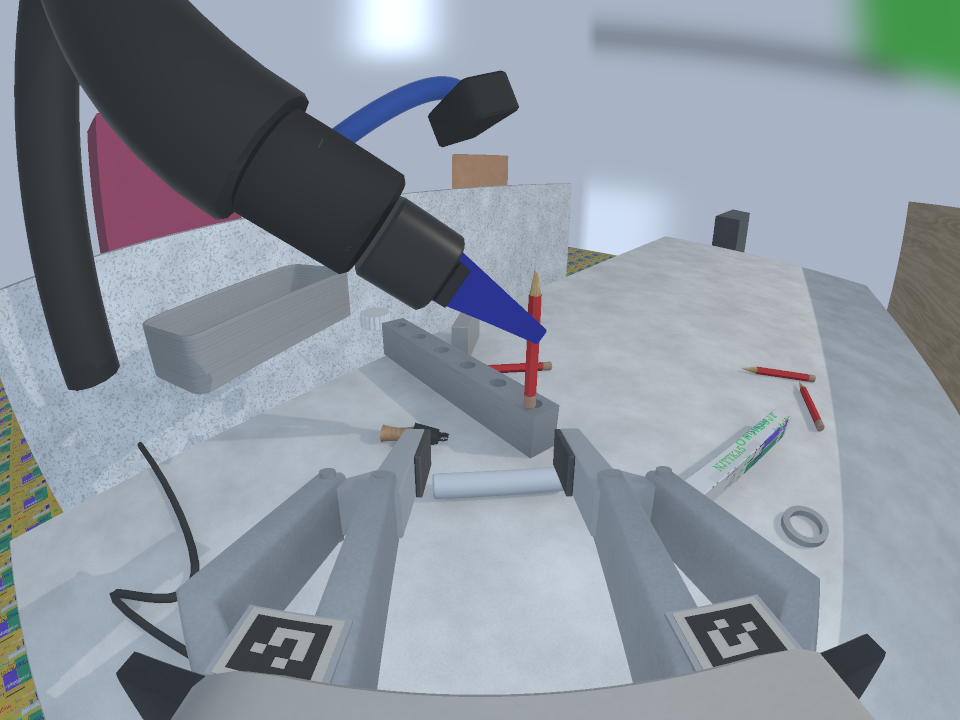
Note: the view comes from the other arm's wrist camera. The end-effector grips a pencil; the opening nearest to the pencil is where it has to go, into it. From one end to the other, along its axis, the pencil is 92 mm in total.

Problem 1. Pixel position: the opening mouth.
(533, 403)

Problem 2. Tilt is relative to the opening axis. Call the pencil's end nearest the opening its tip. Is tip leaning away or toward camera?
toward

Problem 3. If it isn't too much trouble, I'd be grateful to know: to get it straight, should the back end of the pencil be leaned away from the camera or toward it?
Toward

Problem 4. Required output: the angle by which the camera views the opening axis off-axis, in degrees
59

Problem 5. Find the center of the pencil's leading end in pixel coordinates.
(529, 406)

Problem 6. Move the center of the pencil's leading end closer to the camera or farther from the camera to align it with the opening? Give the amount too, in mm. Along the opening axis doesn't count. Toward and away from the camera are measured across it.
7 mm farther

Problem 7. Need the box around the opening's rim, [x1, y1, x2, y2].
[523, 398, 542, 408]

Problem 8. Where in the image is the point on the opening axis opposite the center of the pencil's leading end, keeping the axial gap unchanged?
(533, 401)

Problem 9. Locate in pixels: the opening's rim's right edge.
(542, 403)

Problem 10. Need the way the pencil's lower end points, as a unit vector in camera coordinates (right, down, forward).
[0.00, 0.92, 0.39]

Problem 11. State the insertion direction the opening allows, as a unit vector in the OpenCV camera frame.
[-0.01, 0.90, 0.43]

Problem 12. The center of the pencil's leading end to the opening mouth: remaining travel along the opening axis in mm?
1 mm

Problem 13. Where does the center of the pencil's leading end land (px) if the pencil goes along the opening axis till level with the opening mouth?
(529, 408)
